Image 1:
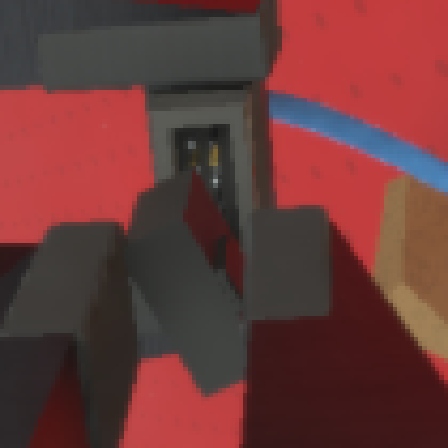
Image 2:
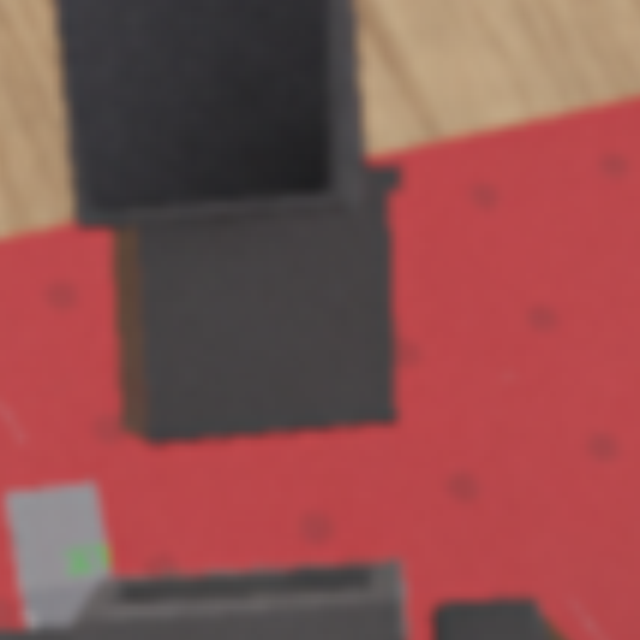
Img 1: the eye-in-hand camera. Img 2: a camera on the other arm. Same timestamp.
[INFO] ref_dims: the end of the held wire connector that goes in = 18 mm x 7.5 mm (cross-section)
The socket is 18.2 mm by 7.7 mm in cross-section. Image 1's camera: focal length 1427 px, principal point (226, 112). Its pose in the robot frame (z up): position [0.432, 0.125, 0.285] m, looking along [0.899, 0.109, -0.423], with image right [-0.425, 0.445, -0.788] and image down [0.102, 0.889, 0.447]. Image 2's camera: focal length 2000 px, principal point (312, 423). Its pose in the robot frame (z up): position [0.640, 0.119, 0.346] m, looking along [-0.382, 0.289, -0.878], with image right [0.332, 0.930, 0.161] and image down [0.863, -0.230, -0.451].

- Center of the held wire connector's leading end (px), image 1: (202, 242)
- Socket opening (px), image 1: (205, 195)
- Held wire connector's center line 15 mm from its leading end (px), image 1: (195, 297)
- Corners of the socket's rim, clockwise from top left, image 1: (167, 128), (230, 123), (243, 262), (182, 266)
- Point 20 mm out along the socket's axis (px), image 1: (195, 253)
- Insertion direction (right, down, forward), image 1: [0.04, -0.27, 0.96]
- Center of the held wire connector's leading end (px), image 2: (259, 429)
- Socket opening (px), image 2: (242, 585)
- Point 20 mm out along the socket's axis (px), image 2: (218, 304)
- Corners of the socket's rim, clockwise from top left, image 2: (122, 580), (373, 564), (370, 589), (106, 606)
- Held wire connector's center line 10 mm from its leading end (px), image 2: (253, 287)
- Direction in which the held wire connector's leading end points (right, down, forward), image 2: [0.04, 0.99, 0.14]
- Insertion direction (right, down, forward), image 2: [0.08, 0.99, 0.14]
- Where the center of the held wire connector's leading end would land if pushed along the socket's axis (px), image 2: (272, 583)
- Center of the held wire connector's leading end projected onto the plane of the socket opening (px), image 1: (207, 211)
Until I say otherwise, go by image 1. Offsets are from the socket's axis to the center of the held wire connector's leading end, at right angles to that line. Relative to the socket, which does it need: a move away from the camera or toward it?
toward
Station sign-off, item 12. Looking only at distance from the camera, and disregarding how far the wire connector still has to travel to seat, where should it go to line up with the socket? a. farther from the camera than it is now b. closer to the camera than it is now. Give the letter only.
b
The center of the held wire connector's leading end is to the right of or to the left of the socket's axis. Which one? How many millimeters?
Right, 0.5 mm
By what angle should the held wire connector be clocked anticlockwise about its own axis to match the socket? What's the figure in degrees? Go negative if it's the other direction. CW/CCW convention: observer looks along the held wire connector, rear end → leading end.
-22.8
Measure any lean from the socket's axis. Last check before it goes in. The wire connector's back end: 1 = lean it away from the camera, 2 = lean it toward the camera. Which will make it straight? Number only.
2
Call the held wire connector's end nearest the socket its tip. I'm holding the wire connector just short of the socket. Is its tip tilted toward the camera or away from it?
Toward the camera.
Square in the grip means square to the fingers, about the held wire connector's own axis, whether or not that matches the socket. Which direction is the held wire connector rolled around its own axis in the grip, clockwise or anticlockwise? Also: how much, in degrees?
Anticlockwise, 22.8 degrees
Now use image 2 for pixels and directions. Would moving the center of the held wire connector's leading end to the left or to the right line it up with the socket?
Left
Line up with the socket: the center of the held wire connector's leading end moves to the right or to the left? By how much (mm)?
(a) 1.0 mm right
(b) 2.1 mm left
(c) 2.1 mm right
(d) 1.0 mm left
b
